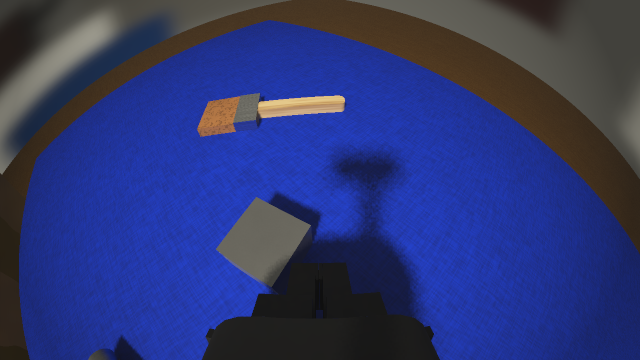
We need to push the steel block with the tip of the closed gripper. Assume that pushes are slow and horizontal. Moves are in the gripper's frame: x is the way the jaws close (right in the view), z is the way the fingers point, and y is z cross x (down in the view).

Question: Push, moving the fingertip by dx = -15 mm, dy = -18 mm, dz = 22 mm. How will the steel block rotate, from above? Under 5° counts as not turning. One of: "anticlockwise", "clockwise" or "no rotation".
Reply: anticlockwise
